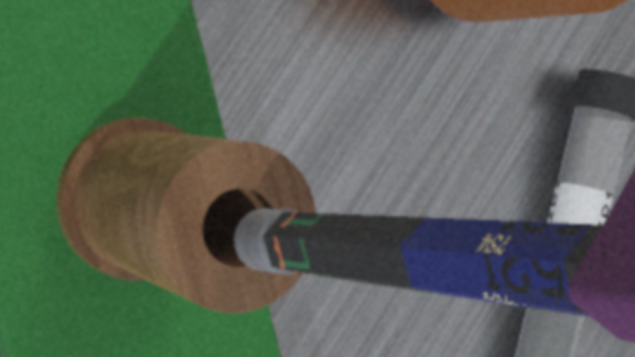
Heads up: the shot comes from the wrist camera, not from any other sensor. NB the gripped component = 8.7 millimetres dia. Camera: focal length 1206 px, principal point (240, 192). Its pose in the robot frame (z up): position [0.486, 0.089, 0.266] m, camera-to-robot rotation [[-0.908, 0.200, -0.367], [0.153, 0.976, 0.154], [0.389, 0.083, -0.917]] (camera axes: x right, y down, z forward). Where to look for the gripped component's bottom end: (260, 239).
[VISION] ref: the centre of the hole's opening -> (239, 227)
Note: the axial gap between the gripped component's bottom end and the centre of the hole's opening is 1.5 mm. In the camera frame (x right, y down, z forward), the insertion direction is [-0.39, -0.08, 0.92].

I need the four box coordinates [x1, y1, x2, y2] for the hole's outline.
[202, 188, 275, 267]
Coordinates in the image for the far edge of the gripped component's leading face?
(281, 245)
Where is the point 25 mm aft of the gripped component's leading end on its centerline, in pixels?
(340, 247)
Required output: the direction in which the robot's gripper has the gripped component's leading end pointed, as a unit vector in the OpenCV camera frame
[-0.38, 0.00, 0.93]
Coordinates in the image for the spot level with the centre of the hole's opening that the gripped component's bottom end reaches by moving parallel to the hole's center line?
(256, 238)
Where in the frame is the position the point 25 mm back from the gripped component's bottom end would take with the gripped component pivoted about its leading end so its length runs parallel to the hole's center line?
(342, 263)
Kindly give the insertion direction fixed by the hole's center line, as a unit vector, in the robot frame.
[0.00, 0.00, -1.00]
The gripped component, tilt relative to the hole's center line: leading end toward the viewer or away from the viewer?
away
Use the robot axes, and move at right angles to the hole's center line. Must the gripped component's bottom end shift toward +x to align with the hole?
yes
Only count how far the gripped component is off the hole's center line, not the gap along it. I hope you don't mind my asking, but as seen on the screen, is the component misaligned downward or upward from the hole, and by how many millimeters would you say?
Downward, 0.8 mm
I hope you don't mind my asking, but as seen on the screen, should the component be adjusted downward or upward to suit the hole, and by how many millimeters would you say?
Upward, 0.8 mm
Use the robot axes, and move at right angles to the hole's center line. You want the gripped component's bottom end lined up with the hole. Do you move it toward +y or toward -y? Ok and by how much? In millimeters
-y, 2.1 mm
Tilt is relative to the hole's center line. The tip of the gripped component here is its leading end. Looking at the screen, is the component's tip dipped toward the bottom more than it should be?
Yes
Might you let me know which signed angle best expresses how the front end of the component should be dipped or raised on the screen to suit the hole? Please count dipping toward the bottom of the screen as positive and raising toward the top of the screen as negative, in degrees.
-4.3°
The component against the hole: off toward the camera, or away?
away
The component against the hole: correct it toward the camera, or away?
toward the camera
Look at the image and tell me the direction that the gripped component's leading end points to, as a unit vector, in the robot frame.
[0.00, 0.08, -1.00]
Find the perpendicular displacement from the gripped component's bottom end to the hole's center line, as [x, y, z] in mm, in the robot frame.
[2.3, -2.1, 0.0]
